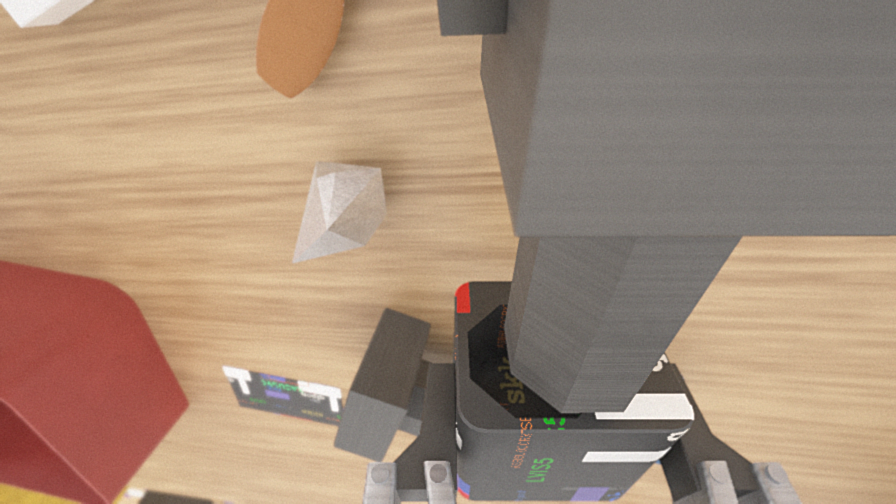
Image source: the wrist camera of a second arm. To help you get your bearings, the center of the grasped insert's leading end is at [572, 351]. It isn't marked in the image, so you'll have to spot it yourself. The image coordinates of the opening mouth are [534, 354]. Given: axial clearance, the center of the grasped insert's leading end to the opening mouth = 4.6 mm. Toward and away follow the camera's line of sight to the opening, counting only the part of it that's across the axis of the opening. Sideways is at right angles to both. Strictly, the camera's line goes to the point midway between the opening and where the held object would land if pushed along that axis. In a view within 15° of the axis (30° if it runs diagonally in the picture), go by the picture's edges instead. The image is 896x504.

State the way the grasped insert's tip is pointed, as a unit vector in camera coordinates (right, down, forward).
[0.00, 0.73, 0.68]

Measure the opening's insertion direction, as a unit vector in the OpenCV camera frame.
[0.00, 0.73, 0.68]

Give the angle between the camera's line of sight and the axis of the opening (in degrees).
36

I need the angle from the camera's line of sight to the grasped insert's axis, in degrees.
38

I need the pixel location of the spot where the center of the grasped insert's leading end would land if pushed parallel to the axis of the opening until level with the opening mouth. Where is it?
[569, 360]

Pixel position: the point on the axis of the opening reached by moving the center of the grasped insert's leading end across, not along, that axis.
[536, 345]
